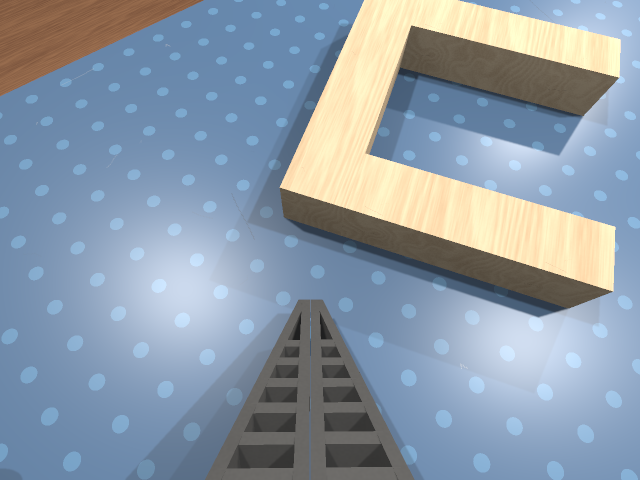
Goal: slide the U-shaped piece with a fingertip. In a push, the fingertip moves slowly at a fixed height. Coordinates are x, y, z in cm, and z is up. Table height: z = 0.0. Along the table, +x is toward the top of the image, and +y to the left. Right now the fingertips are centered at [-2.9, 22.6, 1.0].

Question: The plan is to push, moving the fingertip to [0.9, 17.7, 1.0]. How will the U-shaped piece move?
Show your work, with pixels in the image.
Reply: The push goes from [310, 309] to [438, 214].
In the image, it goes mostly right.
The center of mass is at [434, 117].
The push's line passes below the center of mass.
Pushing right, below the center of mass, turns it counterclockwise.
Answer: It slides, and turns counterclockwise by about 10° (seen from above).

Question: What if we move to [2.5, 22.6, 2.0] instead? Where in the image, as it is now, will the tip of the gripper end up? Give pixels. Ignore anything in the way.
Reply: [312, 161]

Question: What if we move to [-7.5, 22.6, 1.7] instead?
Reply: [308, 465]
